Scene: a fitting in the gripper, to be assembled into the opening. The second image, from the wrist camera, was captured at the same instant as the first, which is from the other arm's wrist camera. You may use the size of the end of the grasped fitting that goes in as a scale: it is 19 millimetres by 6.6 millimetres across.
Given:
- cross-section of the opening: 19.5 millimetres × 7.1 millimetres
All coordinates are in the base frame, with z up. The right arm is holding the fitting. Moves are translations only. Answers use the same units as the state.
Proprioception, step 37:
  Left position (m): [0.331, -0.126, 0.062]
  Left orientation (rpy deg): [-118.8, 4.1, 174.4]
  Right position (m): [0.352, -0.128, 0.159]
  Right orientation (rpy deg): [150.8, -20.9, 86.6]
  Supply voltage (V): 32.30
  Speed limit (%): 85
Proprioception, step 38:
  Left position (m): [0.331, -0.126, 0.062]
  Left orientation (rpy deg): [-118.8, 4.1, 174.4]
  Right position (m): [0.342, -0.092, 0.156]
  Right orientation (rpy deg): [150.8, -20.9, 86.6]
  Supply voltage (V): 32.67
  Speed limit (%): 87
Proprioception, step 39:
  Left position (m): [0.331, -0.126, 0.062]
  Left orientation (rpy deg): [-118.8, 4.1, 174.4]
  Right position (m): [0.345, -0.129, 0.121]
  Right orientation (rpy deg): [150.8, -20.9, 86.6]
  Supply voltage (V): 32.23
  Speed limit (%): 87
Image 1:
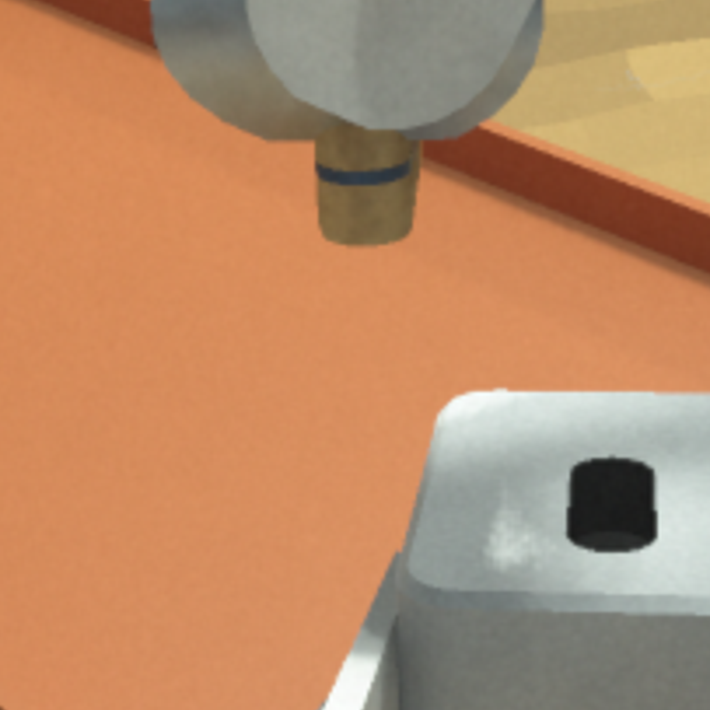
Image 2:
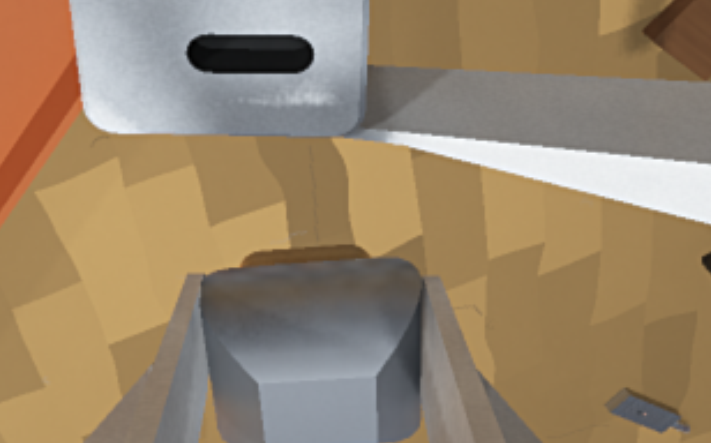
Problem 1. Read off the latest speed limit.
87%
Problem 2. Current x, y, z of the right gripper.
[0.345, -0.129, 0.121]
